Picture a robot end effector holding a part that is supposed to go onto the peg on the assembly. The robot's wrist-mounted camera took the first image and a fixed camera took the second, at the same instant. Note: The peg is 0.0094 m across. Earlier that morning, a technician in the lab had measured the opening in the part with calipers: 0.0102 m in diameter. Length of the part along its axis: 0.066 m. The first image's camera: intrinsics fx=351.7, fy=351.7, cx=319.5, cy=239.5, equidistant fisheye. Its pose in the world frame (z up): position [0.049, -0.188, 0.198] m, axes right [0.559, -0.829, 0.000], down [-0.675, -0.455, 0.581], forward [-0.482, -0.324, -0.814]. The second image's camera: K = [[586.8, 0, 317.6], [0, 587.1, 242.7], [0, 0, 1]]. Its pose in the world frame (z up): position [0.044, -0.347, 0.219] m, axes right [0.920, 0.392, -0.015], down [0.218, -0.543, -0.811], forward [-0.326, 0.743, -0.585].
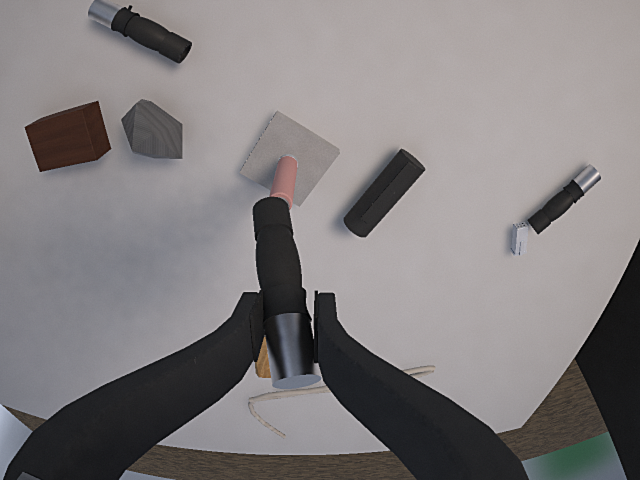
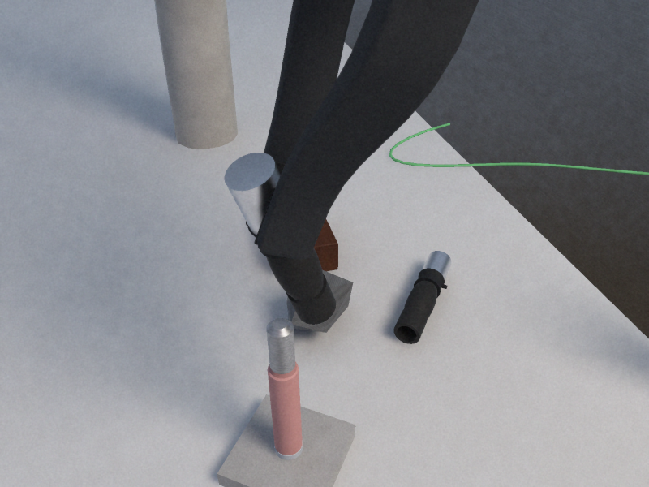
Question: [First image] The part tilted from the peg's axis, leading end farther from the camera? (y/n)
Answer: No
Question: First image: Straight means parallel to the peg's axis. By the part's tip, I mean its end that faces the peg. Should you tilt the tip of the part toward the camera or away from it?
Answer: away
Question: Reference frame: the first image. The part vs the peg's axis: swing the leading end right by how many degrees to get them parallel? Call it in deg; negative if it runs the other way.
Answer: 14.6
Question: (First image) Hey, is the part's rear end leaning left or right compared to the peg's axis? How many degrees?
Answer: 14.6 degrees right
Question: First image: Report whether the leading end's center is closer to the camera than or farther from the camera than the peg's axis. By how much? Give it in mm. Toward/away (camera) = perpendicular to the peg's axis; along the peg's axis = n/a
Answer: 13 mm closer
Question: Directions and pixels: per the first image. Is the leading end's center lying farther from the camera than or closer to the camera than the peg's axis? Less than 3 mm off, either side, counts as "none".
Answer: Closer
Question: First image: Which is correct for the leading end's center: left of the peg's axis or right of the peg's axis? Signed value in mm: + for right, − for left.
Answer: -3
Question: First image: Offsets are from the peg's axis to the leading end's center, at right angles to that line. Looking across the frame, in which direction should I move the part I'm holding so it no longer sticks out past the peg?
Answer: To the right.
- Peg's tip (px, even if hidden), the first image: [274, 230]
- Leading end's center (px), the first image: [270, 209]
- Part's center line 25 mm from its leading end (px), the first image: [278, 263]
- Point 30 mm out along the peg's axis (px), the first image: [266, 279]
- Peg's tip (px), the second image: [279, 323]
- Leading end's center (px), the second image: [316, 307]
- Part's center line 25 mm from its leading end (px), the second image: [295, 264]
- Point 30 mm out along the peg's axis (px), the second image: [274, 254]
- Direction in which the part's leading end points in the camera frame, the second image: [0.26, 0.62, 0.74]
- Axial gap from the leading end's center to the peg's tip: 5 mm
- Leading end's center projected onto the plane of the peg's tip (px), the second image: [316, 317]
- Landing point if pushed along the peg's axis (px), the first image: [272, 202]
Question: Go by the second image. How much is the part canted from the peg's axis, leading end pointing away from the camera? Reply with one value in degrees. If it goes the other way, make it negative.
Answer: 13.3
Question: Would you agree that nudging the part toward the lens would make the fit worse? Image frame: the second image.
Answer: No
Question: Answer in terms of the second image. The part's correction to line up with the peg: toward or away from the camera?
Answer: Toward
